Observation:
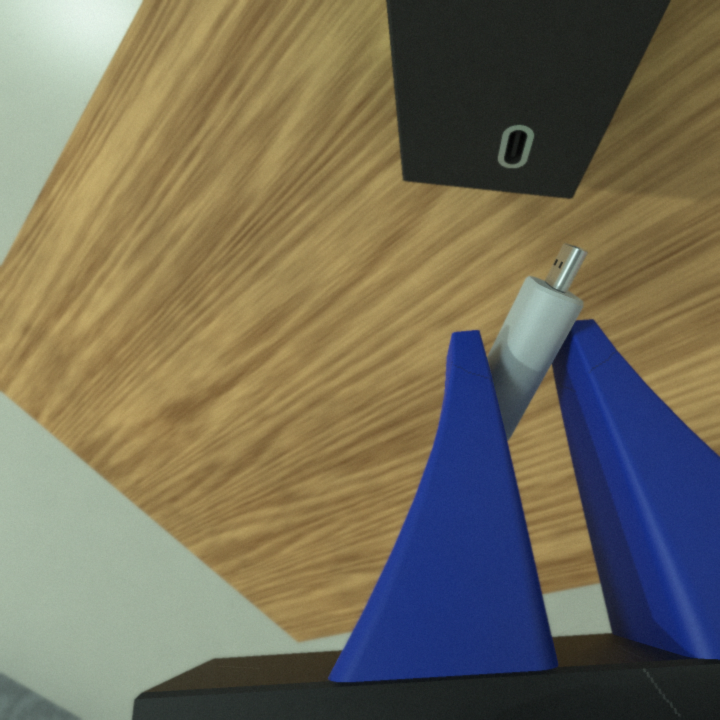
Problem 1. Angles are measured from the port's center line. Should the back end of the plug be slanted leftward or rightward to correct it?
It should be slanted rightward.
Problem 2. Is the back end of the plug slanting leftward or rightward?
It slants leftward.
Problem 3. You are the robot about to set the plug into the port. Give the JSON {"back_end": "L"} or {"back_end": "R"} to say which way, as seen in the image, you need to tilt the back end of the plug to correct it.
{"back_end": "R"}
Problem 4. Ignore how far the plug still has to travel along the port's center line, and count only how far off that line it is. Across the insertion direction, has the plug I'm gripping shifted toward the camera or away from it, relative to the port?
It has shifted toward the camera.
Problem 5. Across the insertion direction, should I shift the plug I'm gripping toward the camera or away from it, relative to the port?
I should shift it away from the camera.
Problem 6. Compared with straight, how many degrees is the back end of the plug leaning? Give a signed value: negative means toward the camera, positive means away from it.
+30.8°
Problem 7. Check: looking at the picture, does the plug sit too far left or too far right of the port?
Too far right
